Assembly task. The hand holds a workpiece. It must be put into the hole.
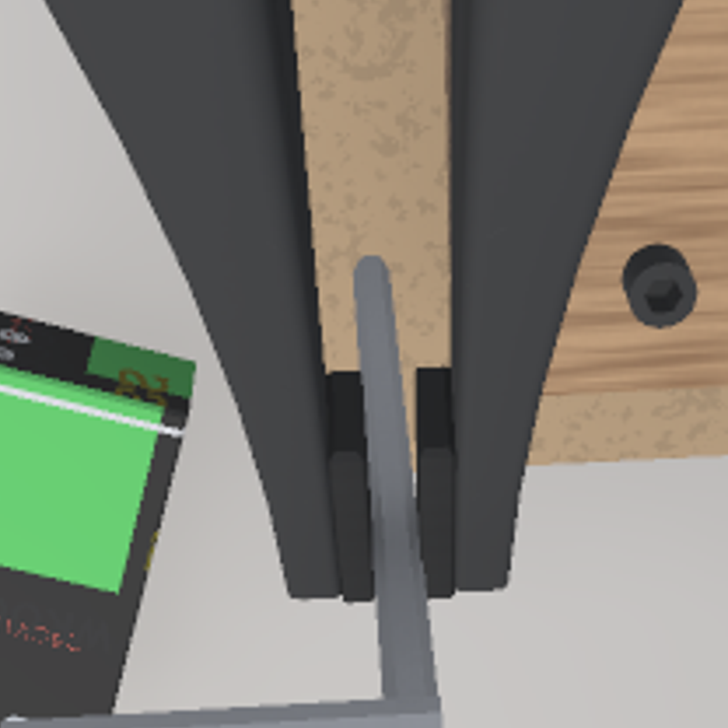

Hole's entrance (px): (663, 296)
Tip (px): (370, 270)
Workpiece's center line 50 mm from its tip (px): (395, 538)
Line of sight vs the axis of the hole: 24.1°
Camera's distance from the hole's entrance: 18.1 cm
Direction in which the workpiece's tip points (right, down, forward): [-0.04, -0.59, 0.81]
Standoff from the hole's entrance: 2 mm
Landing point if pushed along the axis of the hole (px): (370, 262)
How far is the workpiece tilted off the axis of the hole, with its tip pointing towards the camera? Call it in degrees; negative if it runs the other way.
1.3
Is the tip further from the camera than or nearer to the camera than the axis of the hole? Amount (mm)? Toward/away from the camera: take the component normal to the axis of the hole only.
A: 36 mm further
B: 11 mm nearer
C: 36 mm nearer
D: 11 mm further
B
